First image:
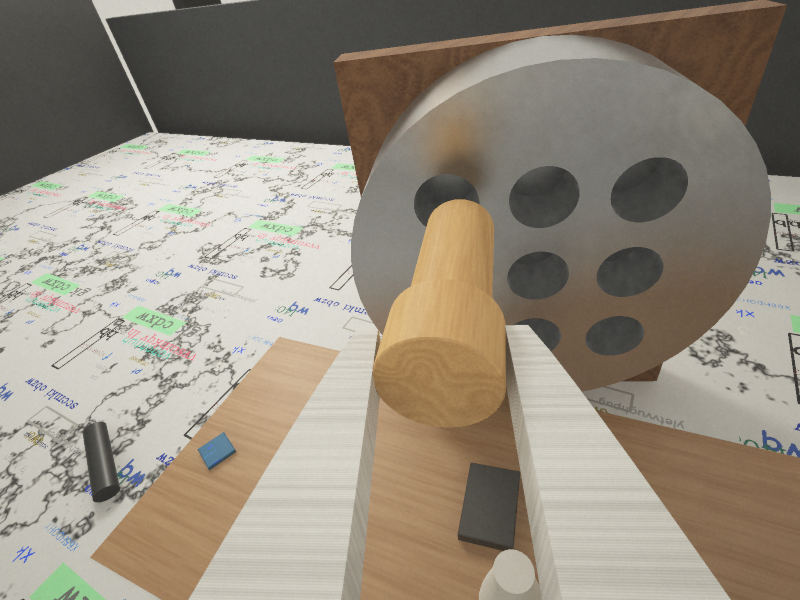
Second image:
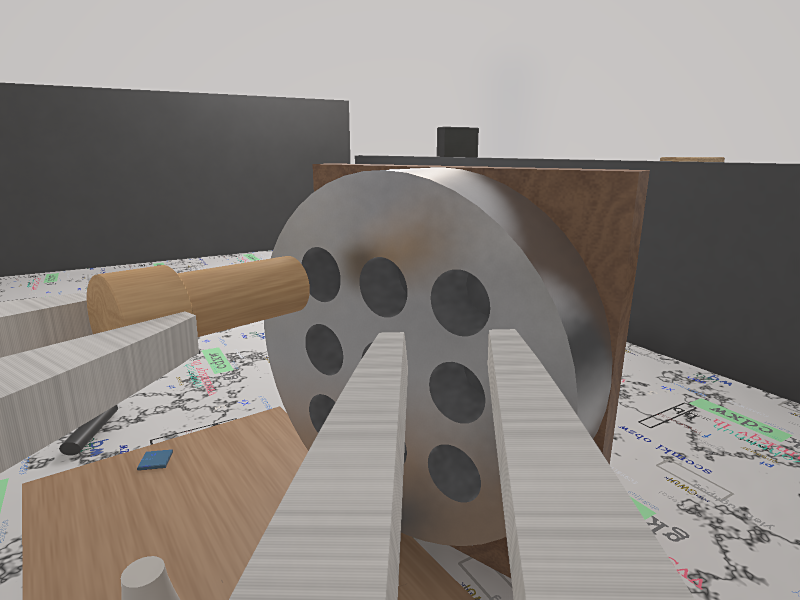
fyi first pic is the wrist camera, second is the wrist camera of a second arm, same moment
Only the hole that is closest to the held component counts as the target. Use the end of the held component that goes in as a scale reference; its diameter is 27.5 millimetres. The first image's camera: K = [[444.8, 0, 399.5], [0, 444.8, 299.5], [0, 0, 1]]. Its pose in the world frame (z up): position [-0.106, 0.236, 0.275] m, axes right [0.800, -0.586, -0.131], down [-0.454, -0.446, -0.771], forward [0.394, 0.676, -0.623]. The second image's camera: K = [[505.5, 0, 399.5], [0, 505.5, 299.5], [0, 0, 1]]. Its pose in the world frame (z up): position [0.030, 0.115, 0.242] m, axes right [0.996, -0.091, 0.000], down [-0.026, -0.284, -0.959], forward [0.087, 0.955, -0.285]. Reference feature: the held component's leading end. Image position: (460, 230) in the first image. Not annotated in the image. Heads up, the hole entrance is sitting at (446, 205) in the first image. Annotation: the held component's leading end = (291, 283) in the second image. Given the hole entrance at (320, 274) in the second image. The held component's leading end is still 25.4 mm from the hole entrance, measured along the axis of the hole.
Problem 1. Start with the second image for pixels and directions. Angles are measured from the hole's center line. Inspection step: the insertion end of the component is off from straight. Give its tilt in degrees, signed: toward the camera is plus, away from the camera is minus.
3°
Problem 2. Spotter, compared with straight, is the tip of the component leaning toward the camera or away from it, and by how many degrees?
Toward the camera, 3°
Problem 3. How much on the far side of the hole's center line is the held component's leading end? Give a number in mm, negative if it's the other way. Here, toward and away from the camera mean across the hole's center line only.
-6.6
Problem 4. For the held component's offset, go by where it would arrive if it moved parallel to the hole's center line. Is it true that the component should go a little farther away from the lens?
Yes
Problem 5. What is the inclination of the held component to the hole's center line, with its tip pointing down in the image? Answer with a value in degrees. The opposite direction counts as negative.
2
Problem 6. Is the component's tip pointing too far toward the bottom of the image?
Yes
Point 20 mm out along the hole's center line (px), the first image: (444, 227)
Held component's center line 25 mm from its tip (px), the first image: (455, 264)
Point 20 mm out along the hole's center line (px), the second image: (291, 282)
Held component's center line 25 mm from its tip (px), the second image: (246, 293)
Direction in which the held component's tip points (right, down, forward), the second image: [0.66, -0.19, 0.73]
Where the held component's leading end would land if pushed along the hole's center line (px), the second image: (328, 274)
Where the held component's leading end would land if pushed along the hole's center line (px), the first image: (460, 201)
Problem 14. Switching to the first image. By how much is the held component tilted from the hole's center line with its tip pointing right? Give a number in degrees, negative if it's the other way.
4
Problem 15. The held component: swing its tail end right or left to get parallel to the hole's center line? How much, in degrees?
4° right
